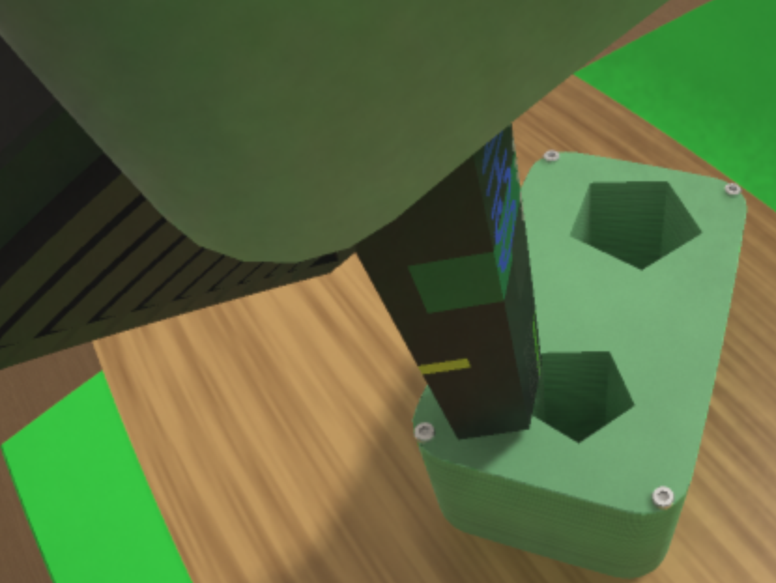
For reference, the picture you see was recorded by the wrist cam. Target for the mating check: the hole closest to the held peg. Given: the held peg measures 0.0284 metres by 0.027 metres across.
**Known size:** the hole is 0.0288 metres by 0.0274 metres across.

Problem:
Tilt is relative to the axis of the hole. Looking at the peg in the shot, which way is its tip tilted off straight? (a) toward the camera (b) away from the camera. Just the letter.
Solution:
b
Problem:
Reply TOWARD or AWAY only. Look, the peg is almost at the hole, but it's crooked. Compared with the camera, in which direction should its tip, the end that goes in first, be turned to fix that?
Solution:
TOWARD
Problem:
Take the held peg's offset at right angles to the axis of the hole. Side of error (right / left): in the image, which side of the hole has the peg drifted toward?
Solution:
Left
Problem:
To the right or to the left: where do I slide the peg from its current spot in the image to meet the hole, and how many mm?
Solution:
To the right, 22.2 mm
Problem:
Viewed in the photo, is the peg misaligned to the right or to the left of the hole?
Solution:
Left
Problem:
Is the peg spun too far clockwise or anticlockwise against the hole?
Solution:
clockwise
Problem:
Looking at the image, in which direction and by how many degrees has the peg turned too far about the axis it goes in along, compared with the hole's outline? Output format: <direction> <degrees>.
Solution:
clockwise 28
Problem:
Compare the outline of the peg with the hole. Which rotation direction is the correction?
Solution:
Counterclockwise
